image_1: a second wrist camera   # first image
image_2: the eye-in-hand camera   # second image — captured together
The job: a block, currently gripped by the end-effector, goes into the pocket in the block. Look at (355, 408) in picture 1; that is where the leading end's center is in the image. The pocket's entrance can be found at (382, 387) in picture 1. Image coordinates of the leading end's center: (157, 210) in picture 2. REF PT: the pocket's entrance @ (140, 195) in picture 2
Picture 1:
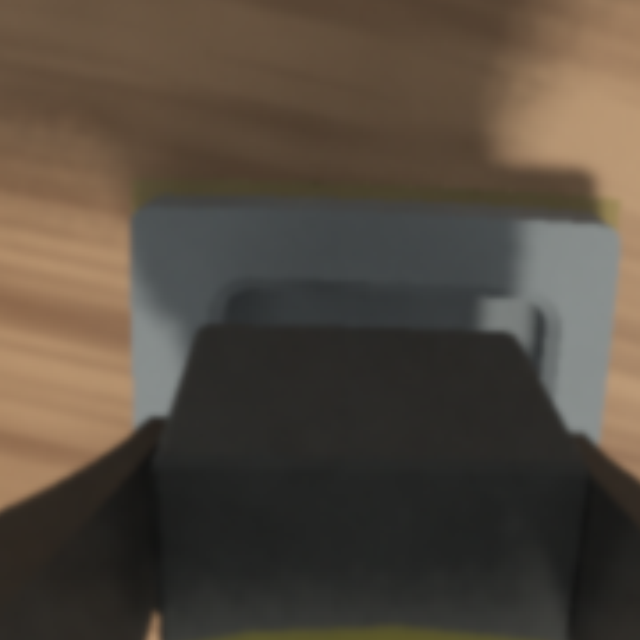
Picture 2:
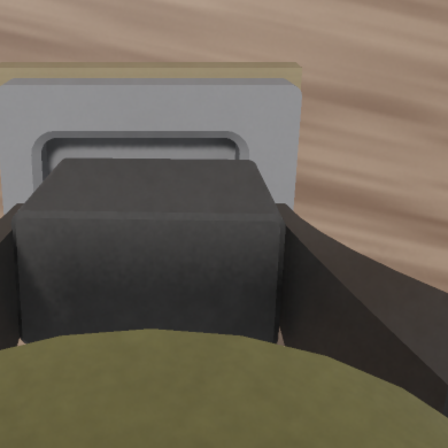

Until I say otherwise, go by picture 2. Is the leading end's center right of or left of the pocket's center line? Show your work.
Leading end at (157, 210), pocket at (140, 195)
Gap along the axis ≈ 10.4 mm
Pushed straight in, it lands at (156, 196)
Its miss has a component of 16.3 px right
Scale that way ≈ 4.24 px/mm
Offset = 16.3 / 4.24 = 3.8 mm
=> Right

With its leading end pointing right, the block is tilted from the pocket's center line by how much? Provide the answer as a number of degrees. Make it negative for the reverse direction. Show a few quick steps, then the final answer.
Leading end at (157, 210)
30 mm back along its center line: (151, 254)
If it were straight, that would be at (158, 261)
The difference has a component of 7.7 px left
At about 5.55 px/mm, that's 7.7 / 5.55 = 1.4 mm
Its back end leans asin(1.4 / 30) = 3° that way, so its leading end points right
=> 3

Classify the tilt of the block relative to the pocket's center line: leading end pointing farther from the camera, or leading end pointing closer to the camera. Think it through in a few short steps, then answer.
Leading end at (157, 210)
30 mm back along its center line: (151, 254)
If it were straight, that would be at (158, 261)
The difference has a component of 6.0 px closer to the camera
At about 5.16 px/mm, that's 6.0 / 5.16 = 1.2 mm
Its back end leans asin(1.2 / 30) = 2° that way, so its leading end points farther from the camera
=> Farther

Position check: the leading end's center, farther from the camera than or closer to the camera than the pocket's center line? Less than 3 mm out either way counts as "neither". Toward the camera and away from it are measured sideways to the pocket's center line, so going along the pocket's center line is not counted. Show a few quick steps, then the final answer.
Picture 2: leading end at (157, 210), pocket at (140, 195)
Picture 1: leading end at (355, 408), pocket at (382, 387)
Let g be the gap along the axis, d the offset away from picture 2's camera, and s the offset to the right in picture 2
s ≈ 3.8 mm
In picture 2 it looks 3.0 mm out along the axis: 0.29 g + 0.96 d - 0.04 s = 3.0
In picture 1 it looks 2.6 mm out along the axis: 0.3 g - 0.95 d - 0.1 s = 2.6
Solving: g = 10.4 mm, d = 0.1 mm
=> neither

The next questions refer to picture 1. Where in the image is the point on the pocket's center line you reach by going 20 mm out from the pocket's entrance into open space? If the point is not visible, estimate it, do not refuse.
(384, 435)

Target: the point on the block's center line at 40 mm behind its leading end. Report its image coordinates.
(369, 549)

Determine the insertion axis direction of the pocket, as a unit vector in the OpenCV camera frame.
[0.00, -0.38, 0.92]

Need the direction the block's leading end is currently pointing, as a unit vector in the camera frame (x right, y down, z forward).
[-0.04, -0.42, 0.91]

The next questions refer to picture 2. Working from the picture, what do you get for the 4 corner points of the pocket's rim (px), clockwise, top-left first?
(38, 139), (241, 139), (236, 248), (45, 248)

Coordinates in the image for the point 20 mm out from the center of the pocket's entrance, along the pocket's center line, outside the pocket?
(139, 223)

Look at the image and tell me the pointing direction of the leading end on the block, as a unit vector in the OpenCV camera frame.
[0.05, -0.31, 0.95]

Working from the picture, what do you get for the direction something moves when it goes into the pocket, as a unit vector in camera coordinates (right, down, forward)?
[0.00, -0.35, 0.94]

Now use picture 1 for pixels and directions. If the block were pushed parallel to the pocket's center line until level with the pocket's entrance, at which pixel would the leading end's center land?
(355, 384)
